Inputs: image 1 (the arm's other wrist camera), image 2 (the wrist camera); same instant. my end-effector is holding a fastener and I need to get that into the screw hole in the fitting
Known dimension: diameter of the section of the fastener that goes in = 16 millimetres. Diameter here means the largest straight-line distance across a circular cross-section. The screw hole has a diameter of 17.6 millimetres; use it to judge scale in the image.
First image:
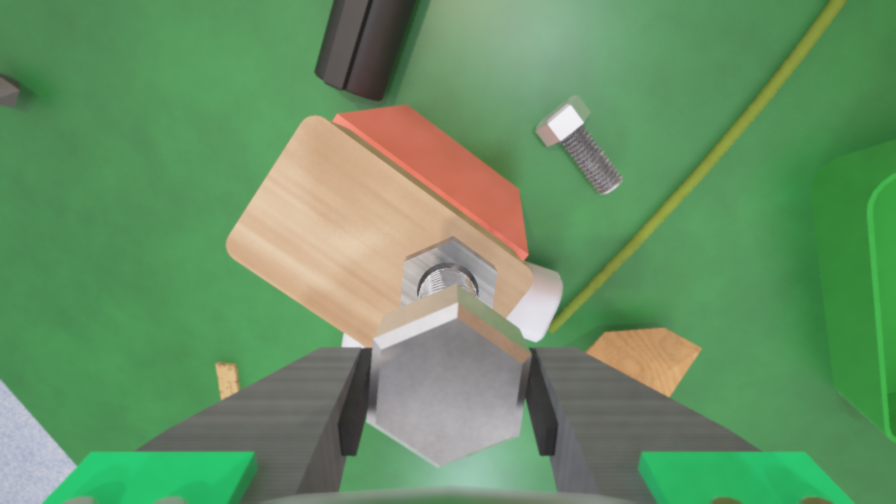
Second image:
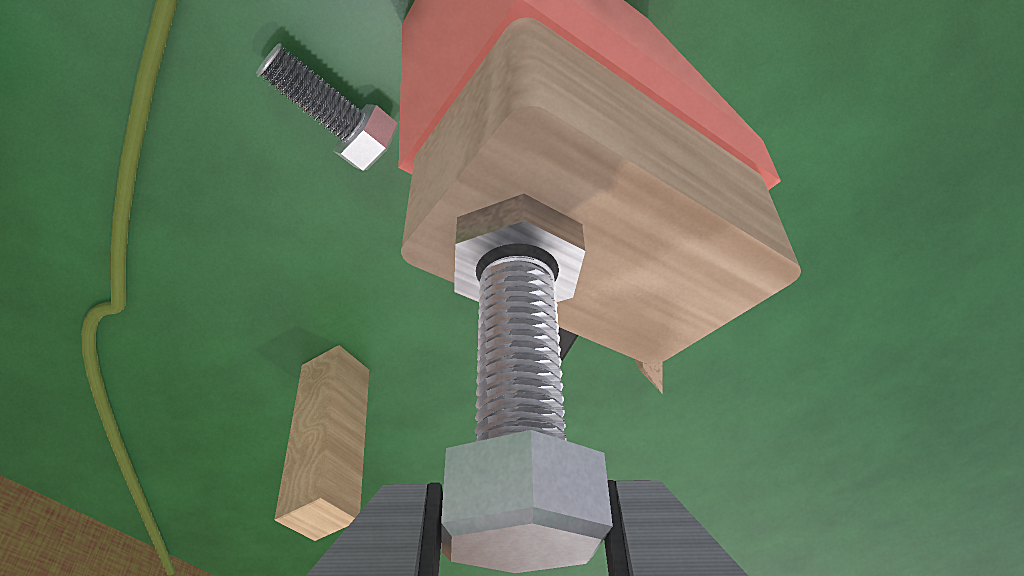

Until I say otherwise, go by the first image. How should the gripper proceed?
It's lined up and straight, so push it straight in.
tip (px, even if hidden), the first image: [447, 294]
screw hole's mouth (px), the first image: [447, 292]
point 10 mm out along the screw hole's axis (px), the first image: [447, 303]
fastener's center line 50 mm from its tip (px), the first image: [447, 381]
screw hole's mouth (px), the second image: [517, 272]
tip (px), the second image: [517, 279]
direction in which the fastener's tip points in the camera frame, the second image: [-0.01, -0.77, 0.63]
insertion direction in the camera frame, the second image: [-0.01, -0.77, 0.63]
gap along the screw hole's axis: 1.9 mm
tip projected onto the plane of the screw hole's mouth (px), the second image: [517, 272]
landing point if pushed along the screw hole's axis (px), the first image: [447, 292]
